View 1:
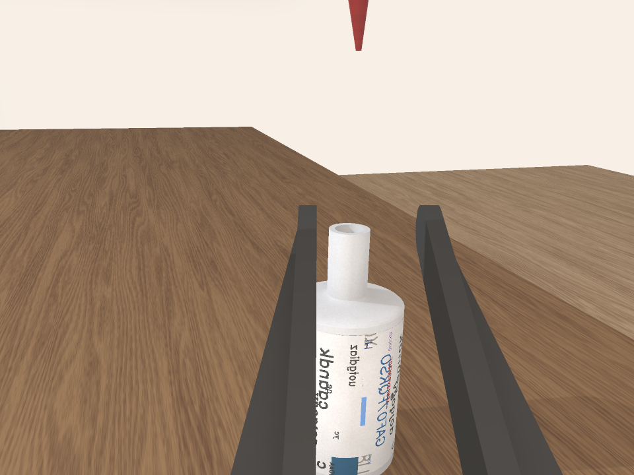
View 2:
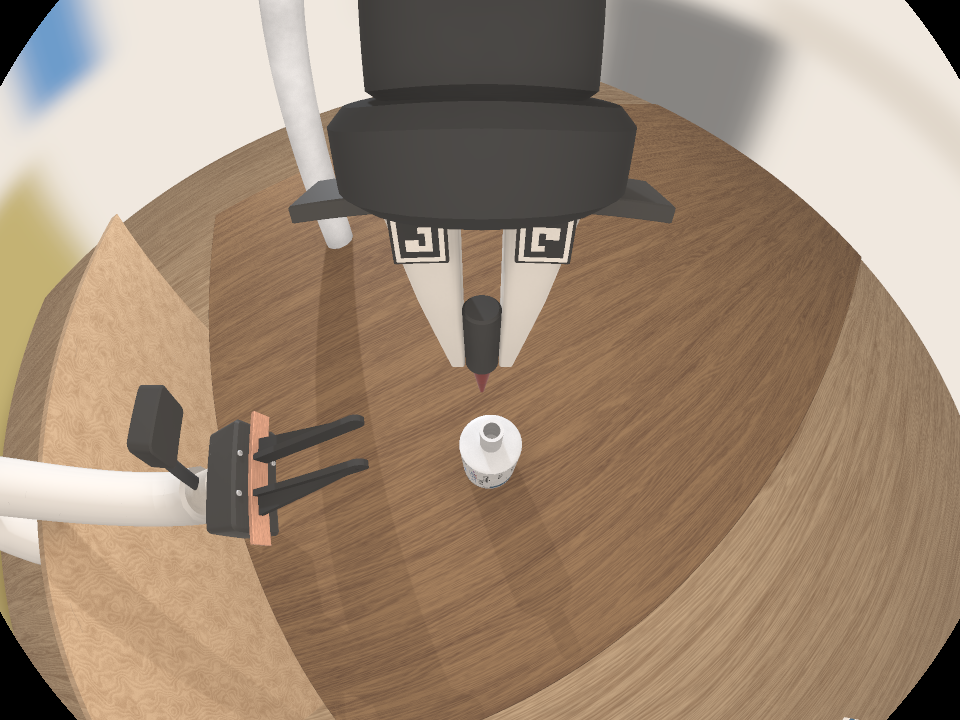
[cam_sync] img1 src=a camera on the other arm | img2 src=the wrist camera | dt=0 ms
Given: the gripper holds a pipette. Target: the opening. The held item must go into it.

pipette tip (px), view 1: (358,50)
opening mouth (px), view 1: (349,228)
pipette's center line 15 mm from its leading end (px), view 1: (358,6)
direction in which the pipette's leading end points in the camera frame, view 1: [0.02, 0.96, 0.29]
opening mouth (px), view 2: (491,430)
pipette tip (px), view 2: (481,390)
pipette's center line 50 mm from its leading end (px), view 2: (481,330)
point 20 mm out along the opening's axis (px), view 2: (492,420)
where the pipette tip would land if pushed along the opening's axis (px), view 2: (481,432)
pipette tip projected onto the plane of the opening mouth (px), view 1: (350,233)

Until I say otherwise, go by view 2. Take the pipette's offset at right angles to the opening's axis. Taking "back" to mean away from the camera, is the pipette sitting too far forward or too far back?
too far forward

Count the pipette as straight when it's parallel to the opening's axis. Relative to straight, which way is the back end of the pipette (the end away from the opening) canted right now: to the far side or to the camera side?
Far side

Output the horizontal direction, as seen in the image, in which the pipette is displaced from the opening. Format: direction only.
left

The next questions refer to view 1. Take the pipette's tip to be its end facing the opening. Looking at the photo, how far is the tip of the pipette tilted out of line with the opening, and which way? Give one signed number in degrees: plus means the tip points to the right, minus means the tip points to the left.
3°

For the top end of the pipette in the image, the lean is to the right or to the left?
left
